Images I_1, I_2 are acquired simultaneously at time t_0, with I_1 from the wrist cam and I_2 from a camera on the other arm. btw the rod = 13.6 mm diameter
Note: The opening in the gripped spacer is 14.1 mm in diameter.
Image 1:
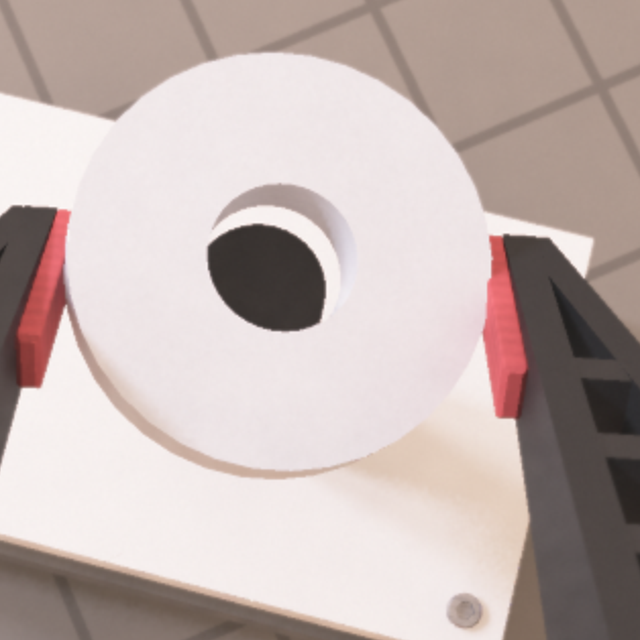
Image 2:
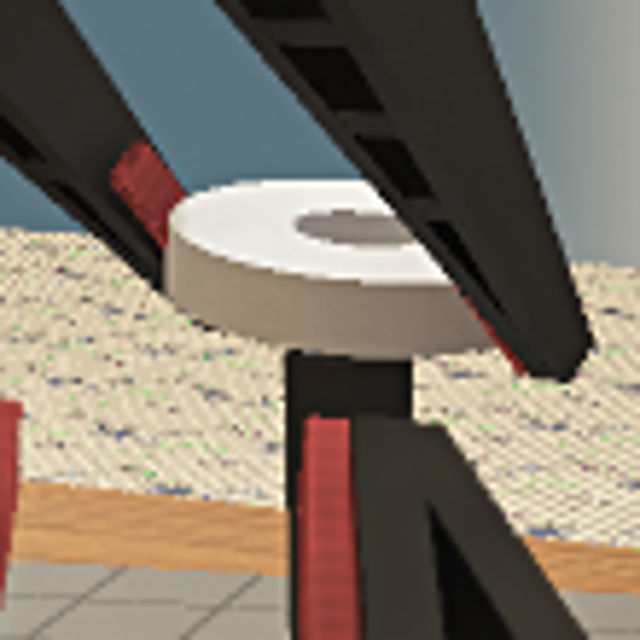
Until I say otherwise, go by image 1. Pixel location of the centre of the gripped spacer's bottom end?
(268, 276)

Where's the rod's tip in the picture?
(257, 289)

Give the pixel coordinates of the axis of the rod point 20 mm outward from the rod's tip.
(260, 235)

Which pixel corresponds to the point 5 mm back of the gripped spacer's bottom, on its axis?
(277, 264)

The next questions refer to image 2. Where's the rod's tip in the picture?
(347, 352)

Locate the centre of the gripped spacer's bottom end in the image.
(353, 301)

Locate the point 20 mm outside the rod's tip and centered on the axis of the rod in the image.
(344, 161)

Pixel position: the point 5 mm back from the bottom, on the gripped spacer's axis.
(358, 254)

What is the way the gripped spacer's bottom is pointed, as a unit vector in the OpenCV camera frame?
[-0.04, 0.92, 0.40]

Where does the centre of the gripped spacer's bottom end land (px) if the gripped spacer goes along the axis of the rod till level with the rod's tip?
(354, 353)

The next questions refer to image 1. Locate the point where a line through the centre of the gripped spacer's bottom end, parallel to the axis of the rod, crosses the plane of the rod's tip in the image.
(268, 290)

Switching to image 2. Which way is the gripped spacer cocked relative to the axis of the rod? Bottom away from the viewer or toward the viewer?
Away

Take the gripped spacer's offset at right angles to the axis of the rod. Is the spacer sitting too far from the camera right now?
No

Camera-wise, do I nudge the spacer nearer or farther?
farther

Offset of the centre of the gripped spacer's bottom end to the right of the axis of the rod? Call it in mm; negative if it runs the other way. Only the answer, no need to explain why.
1

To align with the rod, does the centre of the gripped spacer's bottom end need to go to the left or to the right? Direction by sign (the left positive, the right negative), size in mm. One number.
1

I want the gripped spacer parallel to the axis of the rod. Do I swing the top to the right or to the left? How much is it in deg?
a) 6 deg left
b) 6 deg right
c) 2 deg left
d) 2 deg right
a

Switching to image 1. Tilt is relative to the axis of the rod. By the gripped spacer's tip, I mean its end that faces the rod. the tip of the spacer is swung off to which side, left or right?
left
